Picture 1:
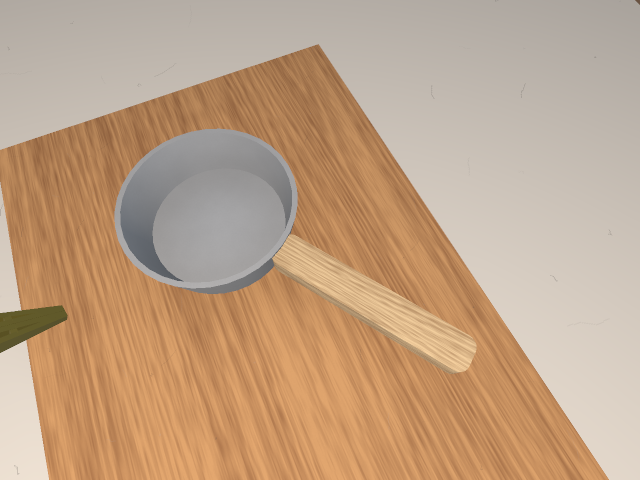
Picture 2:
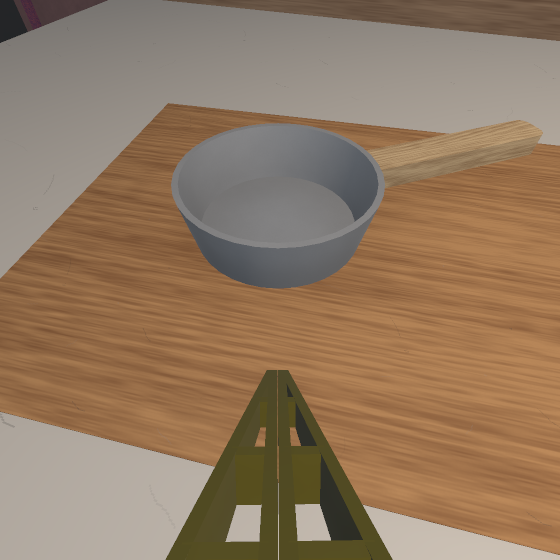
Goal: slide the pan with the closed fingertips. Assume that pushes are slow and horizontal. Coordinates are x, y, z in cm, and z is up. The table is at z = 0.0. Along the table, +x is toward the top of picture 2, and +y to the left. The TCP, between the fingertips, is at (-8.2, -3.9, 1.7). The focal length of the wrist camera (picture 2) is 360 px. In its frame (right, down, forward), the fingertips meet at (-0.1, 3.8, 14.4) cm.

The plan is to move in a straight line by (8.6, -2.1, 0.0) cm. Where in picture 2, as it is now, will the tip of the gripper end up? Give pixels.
(316, 231)

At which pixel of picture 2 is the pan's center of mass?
(297, 203)

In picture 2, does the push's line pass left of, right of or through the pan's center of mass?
Right of it

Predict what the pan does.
It slides, and turns counterclockwise by about 5° (seen from above).

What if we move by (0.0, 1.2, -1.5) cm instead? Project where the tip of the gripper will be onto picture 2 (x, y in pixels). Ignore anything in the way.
(250, 390)

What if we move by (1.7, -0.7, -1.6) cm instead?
(291, 355)

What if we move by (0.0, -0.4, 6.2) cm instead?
(290, 273)

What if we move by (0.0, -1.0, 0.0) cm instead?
(302, 375)

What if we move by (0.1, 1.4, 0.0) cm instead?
(243, 371)
